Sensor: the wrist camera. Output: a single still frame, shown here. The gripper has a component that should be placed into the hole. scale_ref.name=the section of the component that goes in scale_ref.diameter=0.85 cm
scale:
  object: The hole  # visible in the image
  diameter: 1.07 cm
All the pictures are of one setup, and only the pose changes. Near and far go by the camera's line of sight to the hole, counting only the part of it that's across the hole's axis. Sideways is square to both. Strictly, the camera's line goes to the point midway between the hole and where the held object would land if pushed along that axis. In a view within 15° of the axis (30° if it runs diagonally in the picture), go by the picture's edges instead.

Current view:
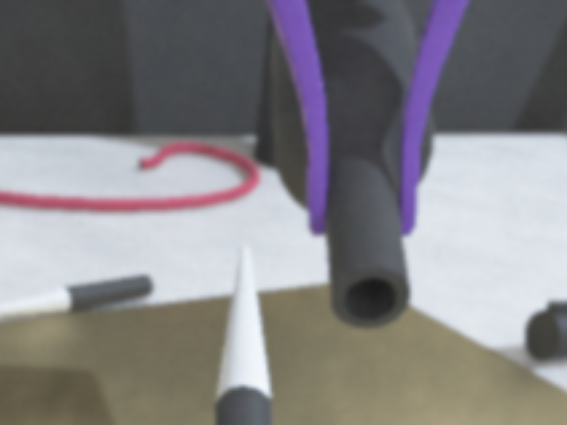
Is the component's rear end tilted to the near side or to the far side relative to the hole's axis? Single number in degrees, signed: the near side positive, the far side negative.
0
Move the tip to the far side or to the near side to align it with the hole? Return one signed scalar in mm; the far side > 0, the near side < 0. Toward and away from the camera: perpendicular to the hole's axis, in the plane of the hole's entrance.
17.5
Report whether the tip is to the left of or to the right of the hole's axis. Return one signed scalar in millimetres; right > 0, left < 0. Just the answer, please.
-23.2

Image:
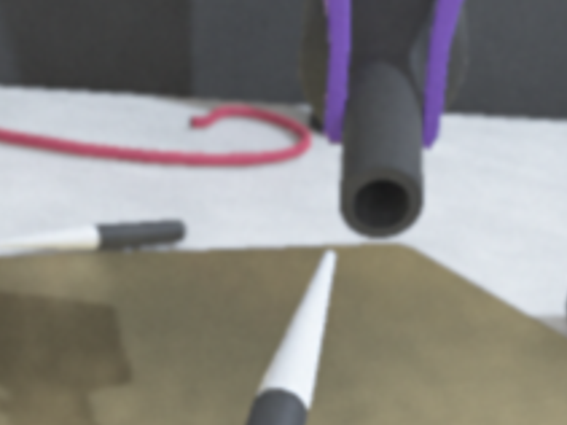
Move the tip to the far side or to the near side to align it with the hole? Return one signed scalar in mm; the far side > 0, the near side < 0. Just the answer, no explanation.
-1.0
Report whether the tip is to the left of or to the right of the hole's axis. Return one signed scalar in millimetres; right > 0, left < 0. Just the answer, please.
-9.1

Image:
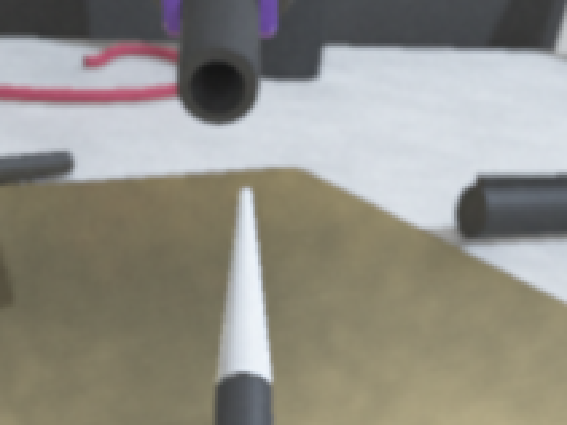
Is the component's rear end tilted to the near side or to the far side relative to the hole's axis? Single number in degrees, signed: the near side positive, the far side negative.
-10
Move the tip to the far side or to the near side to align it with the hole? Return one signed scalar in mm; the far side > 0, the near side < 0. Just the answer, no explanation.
0.7
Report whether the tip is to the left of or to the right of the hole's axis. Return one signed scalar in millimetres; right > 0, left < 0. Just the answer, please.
5.3

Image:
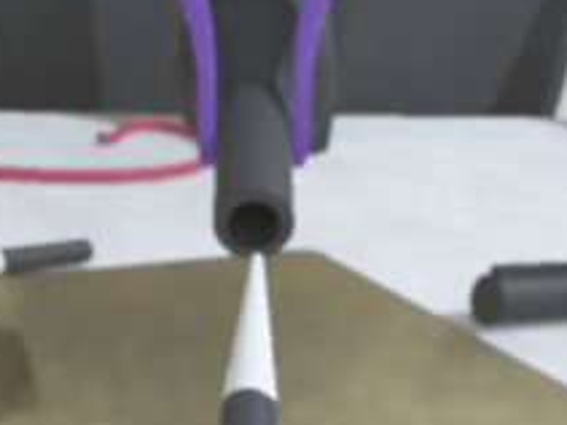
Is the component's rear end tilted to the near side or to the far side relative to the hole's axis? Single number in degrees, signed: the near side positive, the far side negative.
2
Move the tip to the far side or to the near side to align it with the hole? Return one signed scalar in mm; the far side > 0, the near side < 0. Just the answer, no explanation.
1.3
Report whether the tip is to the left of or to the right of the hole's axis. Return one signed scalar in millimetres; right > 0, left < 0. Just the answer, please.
0.6

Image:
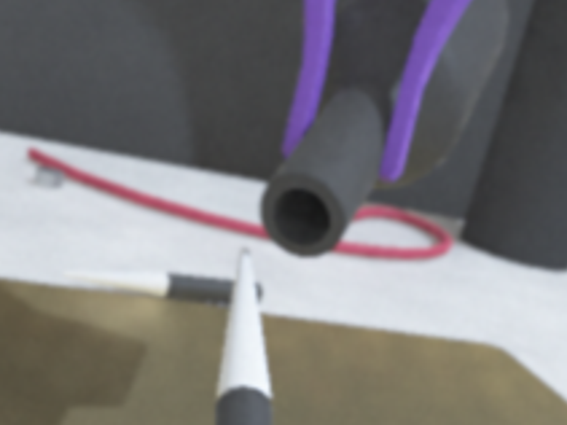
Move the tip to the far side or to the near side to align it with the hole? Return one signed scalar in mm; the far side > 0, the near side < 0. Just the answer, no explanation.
-11.4
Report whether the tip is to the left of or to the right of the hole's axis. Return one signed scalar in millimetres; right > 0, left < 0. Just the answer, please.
-4.9

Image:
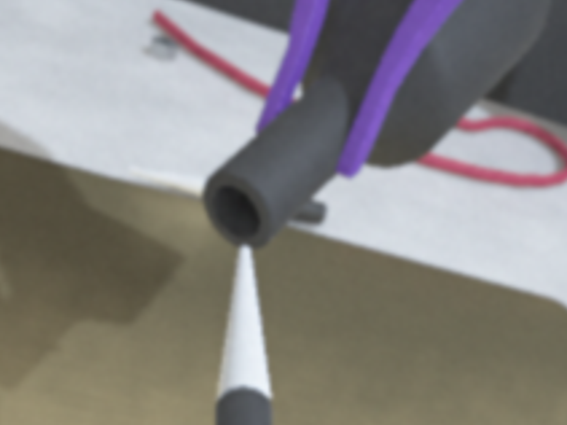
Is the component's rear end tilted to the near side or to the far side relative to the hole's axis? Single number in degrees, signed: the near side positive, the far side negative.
23
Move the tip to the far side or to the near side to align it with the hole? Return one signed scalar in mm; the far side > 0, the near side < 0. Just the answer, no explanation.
1.1
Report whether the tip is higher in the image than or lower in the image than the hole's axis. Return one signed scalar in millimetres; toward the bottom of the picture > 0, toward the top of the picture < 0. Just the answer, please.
6.0

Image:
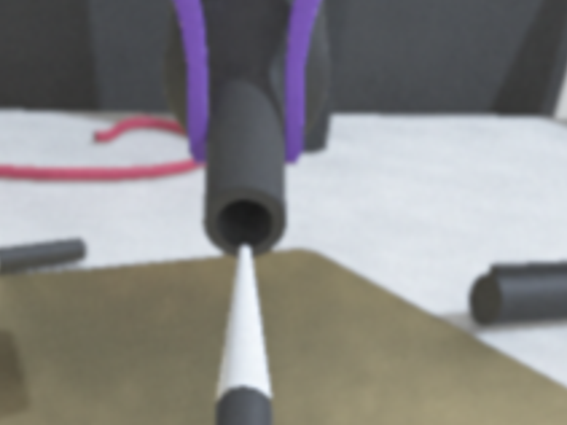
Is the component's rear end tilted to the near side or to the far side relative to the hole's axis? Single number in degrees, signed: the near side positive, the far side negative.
0
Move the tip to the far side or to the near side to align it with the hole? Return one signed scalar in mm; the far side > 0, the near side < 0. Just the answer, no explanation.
0.0
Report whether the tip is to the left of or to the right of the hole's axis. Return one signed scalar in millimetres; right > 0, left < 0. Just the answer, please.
0.0

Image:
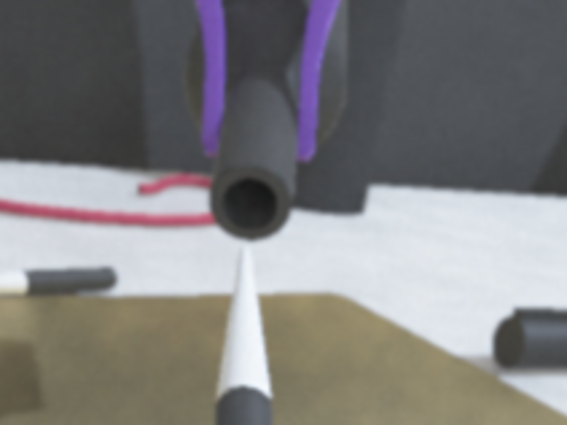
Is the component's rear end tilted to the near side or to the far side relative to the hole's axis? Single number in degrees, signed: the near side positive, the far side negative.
-5
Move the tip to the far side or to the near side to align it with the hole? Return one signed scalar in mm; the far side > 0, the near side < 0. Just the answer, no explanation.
-2.2
